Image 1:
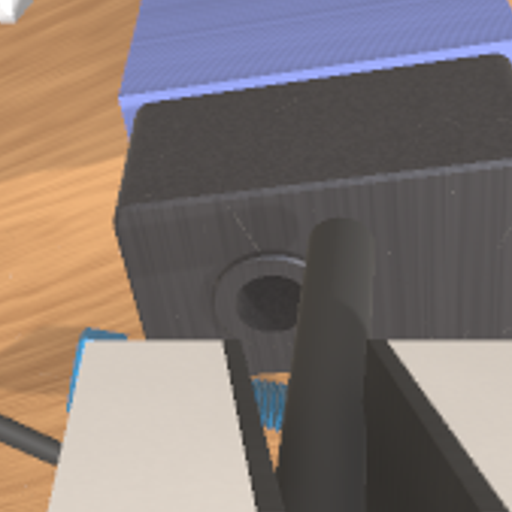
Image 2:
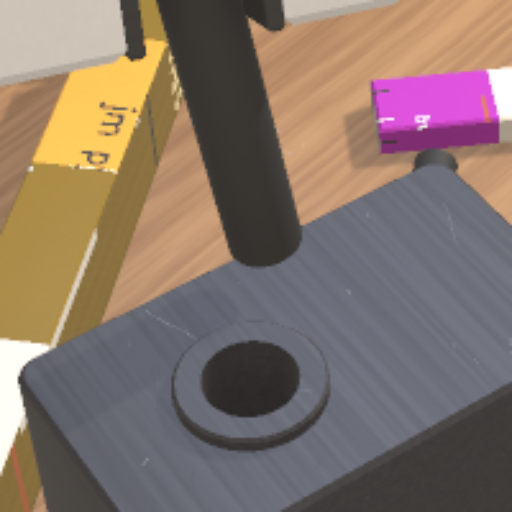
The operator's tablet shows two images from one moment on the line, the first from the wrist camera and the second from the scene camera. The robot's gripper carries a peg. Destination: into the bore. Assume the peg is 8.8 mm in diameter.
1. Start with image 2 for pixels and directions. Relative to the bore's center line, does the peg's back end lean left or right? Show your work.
Tip at (266, 242)
30 mm back along its center line: (213, 49)
If it were straight, that would be at (249, 46)
The difference has a component of 36.4 px left
At about 9.42 px/mm, that's 36.4 / 9.42 = 3.9 mm
Its back end leans asin(3.9 / 30) = 7° that way, so its tip points right
Final answer: left
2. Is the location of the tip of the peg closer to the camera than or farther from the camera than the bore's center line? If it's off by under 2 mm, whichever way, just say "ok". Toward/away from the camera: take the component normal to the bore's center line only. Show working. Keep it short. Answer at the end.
Image 2: tip at (266, 242), bore at (250, 378)
Image 1: tip at (340, 243), bore at (272, 304)
Let g be the gap along the axis, d the offset away from image 2's camera, and s the offset to the right in image 2
s ≈ 3.2 mm
In image 2 it looks 15.5 mm out along the axis: 0.65 g + 0.76 d - 0.01 s = 15.5
In image 1 it looks -8.1 mm out along the axis: 0.66 g - 0.7 d + 0.28 s = -8.1
Solving: g = 4.2 mm, d = 16.8 mm
Final answer: farther
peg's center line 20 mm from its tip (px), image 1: (332, 338)
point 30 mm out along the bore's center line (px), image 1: (274, 464)
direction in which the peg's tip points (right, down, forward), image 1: [0.20, -0.60, 0.77]
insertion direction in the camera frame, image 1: [0.09, -0.65, 0.76]
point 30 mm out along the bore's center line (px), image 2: (231, 186)
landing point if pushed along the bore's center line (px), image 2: (268, 267)
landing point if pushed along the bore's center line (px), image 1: (338, 224)
